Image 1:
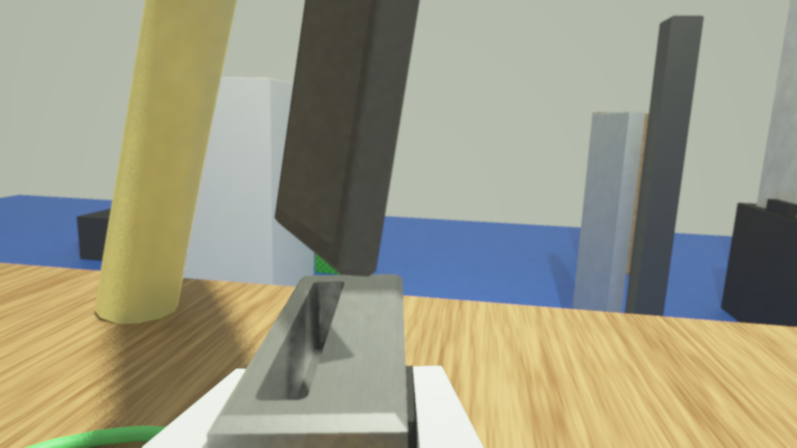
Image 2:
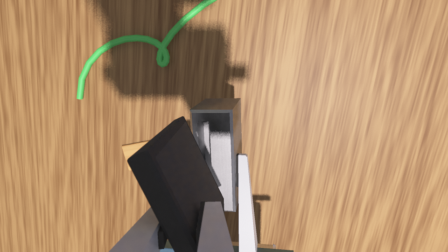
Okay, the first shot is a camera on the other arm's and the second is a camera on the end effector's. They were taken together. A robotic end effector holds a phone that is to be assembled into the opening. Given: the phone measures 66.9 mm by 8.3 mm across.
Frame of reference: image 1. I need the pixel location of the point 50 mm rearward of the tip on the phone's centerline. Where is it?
(343, 39)
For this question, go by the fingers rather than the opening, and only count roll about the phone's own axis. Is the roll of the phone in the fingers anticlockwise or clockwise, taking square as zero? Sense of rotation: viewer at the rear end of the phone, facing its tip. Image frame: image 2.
anticlockwise
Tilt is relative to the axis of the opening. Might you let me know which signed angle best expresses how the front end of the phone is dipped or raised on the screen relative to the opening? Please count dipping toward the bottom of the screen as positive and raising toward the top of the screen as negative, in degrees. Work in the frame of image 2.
+6°
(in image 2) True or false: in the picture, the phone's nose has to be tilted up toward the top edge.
True
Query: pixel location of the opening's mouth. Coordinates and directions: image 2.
(205, 164)
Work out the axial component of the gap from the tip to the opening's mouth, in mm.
17.3 mm
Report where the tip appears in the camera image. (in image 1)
(313, 244)
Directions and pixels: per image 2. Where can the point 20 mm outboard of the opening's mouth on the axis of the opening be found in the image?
(199, 174)
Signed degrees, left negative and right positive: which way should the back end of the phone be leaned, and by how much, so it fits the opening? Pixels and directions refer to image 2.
-10°
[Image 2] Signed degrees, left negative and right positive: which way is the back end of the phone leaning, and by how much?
+10°
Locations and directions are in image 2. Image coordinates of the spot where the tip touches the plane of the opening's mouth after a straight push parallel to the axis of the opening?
(204, 152)
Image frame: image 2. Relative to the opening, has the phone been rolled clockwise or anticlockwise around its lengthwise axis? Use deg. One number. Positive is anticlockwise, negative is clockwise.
23
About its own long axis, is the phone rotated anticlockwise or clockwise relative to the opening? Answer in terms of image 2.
anticlockwise
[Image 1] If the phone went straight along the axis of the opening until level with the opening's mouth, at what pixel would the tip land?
(316, 310)
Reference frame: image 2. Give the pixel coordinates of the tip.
(199, 160)
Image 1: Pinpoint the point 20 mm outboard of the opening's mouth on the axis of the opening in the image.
(306, 242)
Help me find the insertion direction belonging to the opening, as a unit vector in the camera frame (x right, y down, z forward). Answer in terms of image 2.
[0.18, -0.24, 0.95]
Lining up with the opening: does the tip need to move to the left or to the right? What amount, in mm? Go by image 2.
right, 0.5 mm
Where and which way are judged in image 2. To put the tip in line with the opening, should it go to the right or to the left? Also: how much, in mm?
right, 0.5 mm
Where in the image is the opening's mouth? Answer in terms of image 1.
(311, 325)
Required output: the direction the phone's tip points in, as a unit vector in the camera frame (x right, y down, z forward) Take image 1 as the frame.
[-0.16, 0.98, 0.10]
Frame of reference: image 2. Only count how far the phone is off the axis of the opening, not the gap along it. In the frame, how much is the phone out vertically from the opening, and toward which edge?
9.7 mm, toward the top edge
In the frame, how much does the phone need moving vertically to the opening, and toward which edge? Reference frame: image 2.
9.7 mm, toward the bottom edge
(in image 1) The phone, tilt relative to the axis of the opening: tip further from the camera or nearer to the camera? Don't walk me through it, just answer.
nearer
